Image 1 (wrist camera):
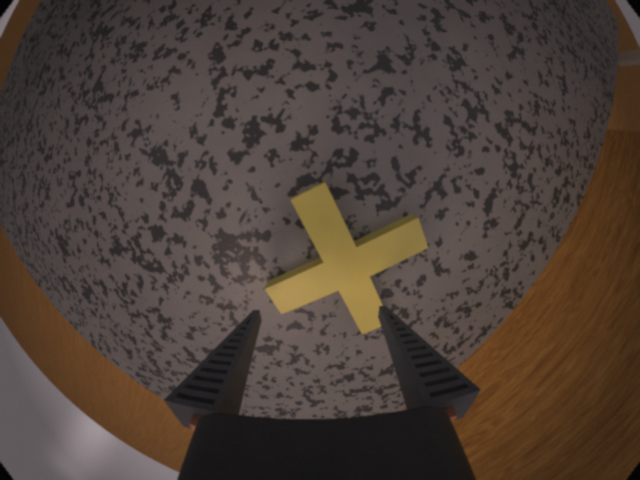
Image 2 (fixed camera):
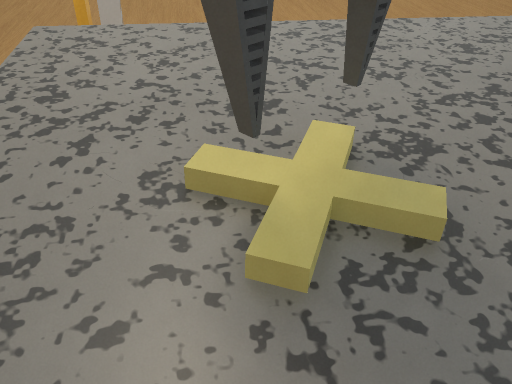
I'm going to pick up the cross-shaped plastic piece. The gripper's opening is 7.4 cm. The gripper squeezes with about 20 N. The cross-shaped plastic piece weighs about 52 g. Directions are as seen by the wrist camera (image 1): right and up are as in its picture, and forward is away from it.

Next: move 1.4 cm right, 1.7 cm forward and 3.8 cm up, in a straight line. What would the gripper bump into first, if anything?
The cross-shaped plastic piece
